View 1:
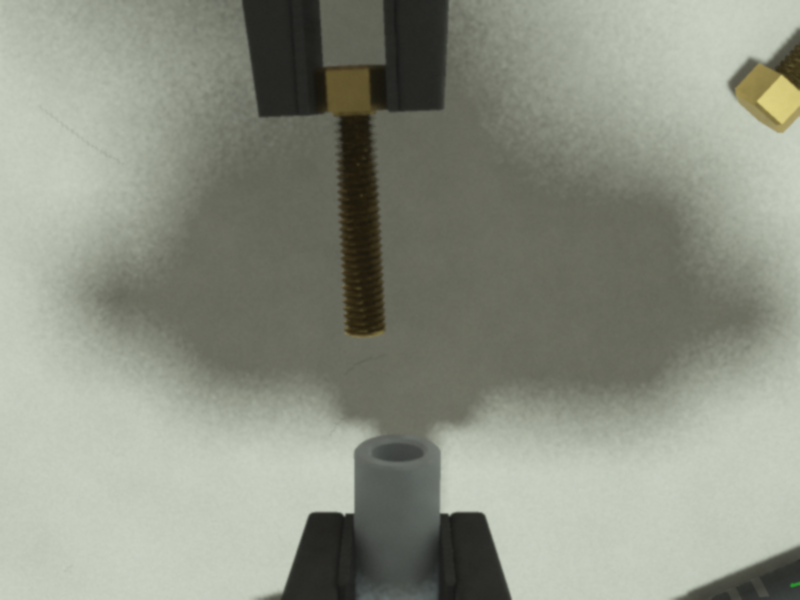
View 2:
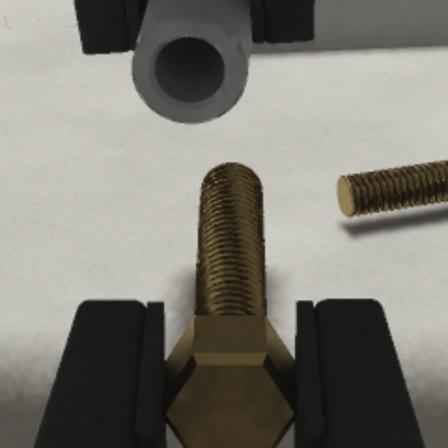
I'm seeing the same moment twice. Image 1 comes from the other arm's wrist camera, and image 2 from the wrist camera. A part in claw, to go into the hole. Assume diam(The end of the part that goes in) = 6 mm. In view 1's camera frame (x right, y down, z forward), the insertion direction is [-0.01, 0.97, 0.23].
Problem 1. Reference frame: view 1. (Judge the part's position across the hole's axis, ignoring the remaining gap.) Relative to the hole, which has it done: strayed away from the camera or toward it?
away

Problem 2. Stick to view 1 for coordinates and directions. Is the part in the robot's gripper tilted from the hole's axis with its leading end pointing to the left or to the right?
Right

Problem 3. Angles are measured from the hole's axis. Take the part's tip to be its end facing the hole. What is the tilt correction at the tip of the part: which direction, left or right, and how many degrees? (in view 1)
Left, 3°

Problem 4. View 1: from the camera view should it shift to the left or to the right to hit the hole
to the right

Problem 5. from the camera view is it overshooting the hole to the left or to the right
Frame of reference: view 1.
to the left

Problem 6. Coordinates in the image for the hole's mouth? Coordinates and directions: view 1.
[397, 449]

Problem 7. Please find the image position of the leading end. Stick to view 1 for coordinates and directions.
[365, 332]

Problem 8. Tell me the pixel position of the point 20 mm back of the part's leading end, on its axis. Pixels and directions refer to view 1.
[358, 188]

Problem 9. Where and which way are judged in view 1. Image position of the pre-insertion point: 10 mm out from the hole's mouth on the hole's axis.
[397, 379]

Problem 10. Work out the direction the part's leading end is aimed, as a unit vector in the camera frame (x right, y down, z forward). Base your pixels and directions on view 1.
[0.04, 0.97, 0.22]

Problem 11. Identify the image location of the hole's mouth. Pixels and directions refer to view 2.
[189, 71]

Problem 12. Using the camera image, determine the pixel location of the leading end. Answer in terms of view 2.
[231, 189]

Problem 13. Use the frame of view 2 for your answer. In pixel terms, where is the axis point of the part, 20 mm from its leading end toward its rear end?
[230, 300]

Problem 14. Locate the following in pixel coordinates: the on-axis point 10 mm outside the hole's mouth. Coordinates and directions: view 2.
[181, 112]

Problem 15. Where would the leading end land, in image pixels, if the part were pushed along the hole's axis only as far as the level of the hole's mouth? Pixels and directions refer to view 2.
[238, 123]

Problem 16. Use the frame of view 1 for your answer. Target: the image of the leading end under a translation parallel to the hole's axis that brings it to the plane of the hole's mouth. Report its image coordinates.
[365, 433]
